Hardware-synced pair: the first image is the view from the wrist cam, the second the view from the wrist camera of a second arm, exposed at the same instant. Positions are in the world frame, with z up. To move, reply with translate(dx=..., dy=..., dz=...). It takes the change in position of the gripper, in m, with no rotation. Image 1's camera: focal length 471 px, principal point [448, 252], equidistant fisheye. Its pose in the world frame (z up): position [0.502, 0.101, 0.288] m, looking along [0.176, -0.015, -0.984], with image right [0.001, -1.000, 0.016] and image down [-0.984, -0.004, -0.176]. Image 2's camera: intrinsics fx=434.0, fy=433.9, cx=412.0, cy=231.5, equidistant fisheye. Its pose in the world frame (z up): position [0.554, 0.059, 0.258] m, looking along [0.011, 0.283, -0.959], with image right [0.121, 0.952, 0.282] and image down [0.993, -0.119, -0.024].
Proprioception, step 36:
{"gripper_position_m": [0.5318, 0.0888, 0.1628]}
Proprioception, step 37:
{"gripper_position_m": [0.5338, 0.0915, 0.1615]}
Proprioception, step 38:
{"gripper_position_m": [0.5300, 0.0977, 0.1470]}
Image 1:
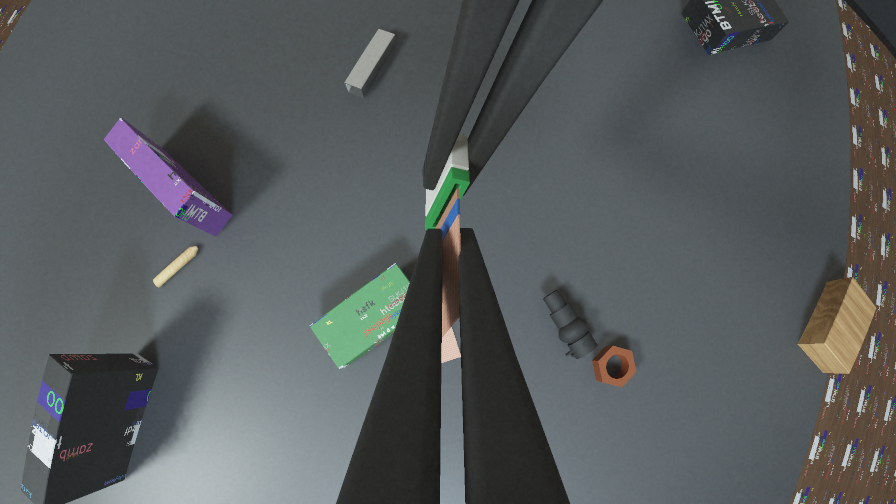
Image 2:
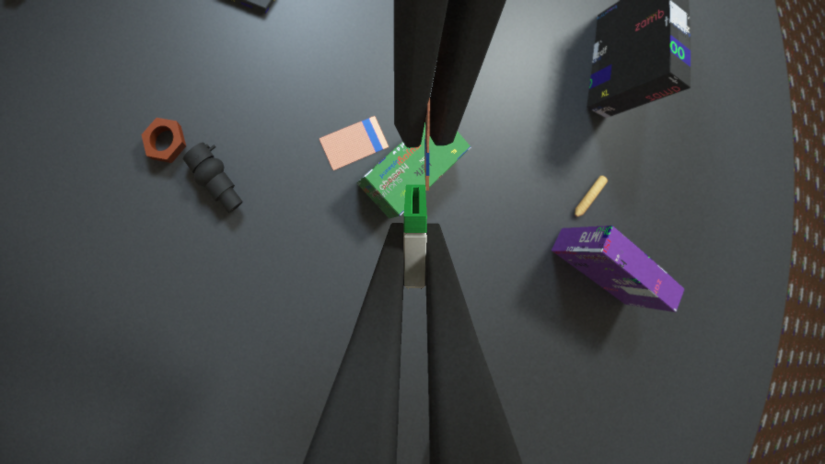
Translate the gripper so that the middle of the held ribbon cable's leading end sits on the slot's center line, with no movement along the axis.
translate(dx=-0.0036, dy=-0.0003, dz=-0.0081)
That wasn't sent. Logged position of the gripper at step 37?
[0.5338, 0.0915, 0.1615]
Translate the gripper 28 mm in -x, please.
translate(dx=-0.0280, dy=0.0000, dz=0.0000)
